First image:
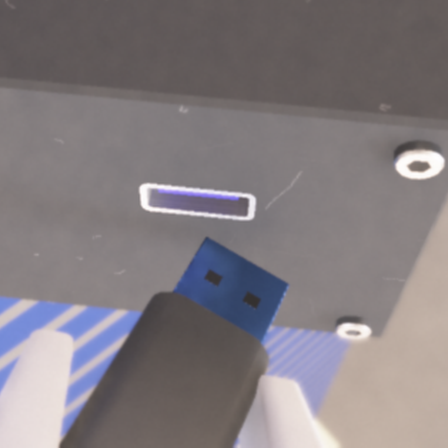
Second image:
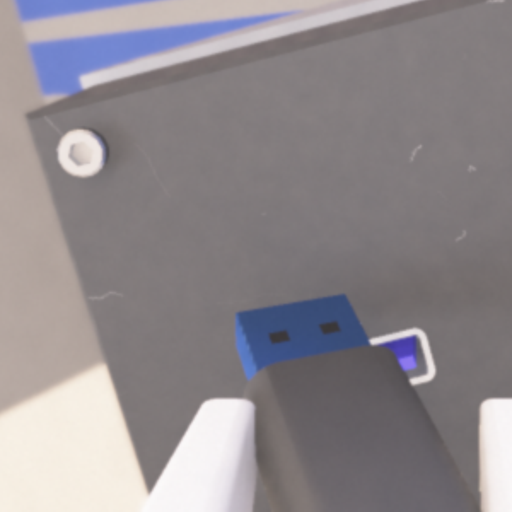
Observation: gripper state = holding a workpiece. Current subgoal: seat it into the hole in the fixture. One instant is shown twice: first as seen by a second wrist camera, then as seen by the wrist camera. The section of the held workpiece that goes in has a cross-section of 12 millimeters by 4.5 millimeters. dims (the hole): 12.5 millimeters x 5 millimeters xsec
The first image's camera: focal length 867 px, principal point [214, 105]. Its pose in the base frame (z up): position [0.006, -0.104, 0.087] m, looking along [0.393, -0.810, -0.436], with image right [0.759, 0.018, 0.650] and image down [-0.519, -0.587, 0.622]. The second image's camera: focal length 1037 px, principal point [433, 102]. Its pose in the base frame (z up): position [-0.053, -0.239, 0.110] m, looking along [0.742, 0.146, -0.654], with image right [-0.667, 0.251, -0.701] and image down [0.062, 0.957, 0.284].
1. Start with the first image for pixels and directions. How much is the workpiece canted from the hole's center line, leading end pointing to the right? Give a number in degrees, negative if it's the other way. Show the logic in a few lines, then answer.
Leading end at [242, 269]
20 mm back along its center line: [179, 388]
If it were straight, that would be at [227, 431]
The difference has a component of 52.5 px to the left
At about 9.04 px/mm, that's 52.5 / 9.04 = 5.8 mm
Its back end leans asin(5.8 / 20) = 17° that way, so its leading end points to the right
Answer: 17
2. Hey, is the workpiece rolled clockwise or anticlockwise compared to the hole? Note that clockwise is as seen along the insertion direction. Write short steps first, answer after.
Across its leading end, its midline runs from [201, 245] to [283, 293]
Matched to the hole, that would run from [198, 254] to [287, 285]
So it's rolled about 15° clockwise
Answer: Clockwise
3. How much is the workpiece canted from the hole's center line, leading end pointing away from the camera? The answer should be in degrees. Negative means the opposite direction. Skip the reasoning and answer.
20
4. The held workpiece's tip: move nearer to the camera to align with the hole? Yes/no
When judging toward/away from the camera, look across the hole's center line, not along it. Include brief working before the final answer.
The first image: leading end at [242, 269], hole at [197, 202]
The second image: leading end at [291, 319], hole at [370, 367]
Let g be the gap along the axis, d the offset away from the first image's camera, and s the offset to the right in the first image
s ≈ 6.4 mm
In the first image it looks 7.7 mm out along the axis: 0.87 g + 0.49 d - 0.02 s = 7.7
In the second image it looks -3.8 mm out along the axis: 0.39 g - 0.86 d + 0.33 s = -3.8
Solving: g = 4.1 mm, d = 8.7 mm
Answer: Yes
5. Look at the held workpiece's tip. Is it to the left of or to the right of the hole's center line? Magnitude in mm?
Right, 6.4 mm
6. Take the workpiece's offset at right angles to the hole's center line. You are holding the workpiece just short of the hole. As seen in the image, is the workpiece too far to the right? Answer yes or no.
Yes
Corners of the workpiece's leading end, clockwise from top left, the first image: [206, 234], [290, 283], [277, 304], [195, 256]
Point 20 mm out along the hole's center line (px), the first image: [176, 363]
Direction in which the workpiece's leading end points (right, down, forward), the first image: [0.37, -0.50, 0.79]
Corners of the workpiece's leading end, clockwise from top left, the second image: [234, 311], [345, 292], [344, 326], [235, 346]
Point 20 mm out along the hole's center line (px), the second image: [358, 453]
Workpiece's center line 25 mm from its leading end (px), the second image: [361, 482]
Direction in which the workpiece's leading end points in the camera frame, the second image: [-0.36, -0.39, 0.85]
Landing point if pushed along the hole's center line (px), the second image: [296, 306]
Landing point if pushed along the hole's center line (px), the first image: [244, 241]
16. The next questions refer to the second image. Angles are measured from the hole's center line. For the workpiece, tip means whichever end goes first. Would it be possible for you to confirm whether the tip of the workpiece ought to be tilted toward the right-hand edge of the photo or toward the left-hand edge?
It ought to be tilted toward the right-hand edge.
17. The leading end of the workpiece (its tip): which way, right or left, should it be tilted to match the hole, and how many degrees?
Right, 24°
